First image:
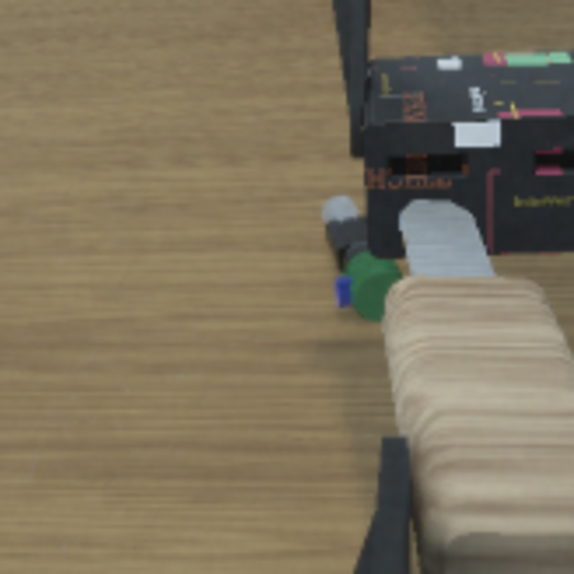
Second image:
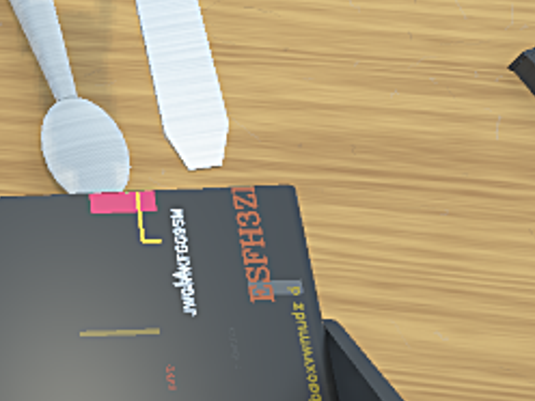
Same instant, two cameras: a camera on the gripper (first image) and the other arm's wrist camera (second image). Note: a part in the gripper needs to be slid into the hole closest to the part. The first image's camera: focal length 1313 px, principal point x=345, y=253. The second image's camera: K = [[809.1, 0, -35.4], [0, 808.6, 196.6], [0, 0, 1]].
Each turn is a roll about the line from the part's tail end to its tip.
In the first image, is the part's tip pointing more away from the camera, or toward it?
Away

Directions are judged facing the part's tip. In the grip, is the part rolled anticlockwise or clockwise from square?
Anticlockwise

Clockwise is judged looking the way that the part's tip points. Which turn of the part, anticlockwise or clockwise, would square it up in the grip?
Anticlockwise

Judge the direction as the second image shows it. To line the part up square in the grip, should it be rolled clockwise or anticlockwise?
Clockwise
